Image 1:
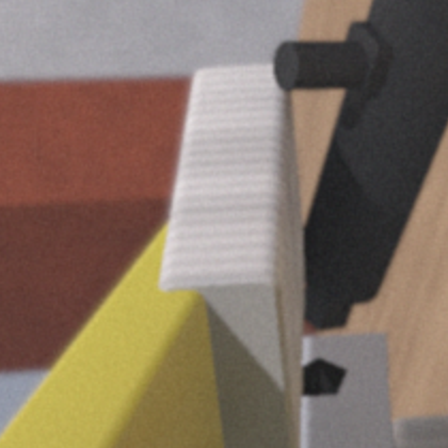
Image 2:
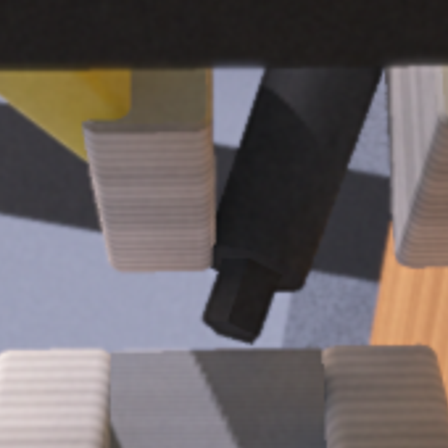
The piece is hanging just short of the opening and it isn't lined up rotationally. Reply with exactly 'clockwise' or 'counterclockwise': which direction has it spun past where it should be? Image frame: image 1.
counterclockwise
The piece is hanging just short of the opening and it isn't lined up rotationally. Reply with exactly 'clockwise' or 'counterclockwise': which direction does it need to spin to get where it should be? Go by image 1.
clockwise
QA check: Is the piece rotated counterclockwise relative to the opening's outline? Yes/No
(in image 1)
Yes
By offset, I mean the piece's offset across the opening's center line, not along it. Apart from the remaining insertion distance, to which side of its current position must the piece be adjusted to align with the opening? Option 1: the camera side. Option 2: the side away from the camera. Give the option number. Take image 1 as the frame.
1
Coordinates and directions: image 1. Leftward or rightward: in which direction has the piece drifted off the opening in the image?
Rightward
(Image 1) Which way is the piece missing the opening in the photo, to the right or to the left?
It's missing it to the right.
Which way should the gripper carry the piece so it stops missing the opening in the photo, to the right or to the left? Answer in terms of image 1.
It should carry it to the left.
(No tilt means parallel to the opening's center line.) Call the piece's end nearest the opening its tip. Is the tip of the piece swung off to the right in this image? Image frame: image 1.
No.
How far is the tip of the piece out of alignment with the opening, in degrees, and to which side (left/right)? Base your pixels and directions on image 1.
20 degrees, left
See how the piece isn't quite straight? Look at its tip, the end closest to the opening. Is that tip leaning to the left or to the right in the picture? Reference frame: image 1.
Left
